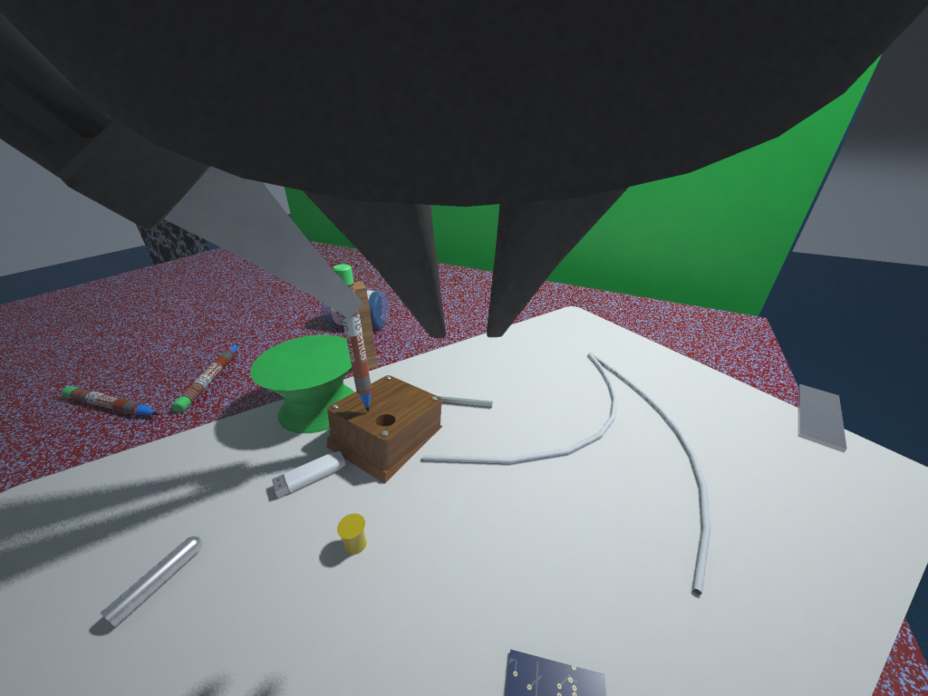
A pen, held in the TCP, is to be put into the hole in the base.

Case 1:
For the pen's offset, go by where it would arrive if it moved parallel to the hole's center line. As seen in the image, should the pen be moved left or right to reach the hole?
Right
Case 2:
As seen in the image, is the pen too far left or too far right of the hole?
Too far left
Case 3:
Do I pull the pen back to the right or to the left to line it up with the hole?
right
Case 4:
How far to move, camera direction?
10.5 mm toward the camera.
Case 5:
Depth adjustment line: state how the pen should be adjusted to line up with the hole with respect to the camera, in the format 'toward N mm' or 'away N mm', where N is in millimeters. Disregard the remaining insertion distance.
toward 10.5 mm
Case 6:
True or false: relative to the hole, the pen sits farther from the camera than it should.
True
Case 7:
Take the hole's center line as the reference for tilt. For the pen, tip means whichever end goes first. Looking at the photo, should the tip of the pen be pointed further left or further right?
It should be pointed further left.
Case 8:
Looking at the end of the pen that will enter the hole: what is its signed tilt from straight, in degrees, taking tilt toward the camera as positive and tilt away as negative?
-4°
